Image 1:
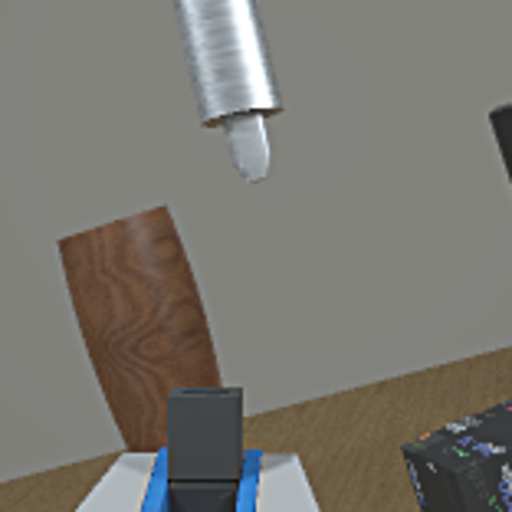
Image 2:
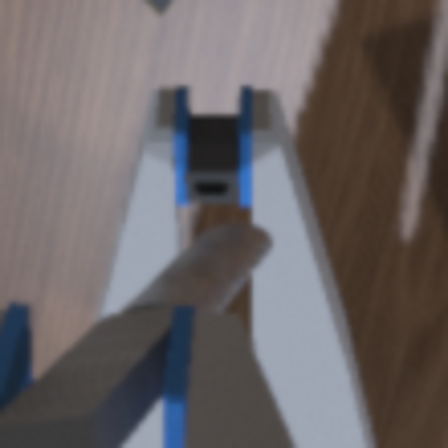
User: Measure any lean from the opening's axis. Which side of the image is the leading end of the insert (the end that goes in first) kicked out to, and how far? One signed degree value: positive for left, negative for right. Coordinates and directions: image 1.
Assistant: -12°

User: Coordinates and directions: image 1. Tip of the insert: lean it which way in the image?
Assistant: Left

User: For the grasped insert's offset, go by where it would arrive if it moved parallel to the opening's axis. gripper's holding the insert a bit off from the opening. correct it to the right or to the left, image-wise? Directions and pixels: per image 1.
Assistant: to the left

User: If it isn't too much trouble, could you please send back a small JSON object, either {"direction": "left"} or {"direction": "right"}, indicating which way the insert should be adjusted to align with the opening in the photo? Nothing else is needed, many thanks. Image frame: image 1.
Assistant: {"direction": "left"}

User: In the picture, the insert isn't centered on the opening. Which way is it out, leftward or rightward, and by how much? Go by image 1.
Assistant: Rightward, 7.3 mm

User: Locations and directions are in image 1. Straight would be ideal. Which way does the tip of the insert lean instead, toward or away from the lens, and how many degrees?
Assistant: Toward the lens, 16°

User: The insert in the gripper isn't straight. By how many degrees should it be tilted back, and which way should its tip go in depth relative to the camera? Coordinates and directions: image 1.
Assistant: 16°, tip away from the camera

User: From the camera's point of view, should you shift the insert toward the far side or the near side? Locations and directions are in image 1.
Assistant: The near side

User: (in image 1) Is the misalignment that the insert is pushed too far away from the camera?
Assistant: Yes
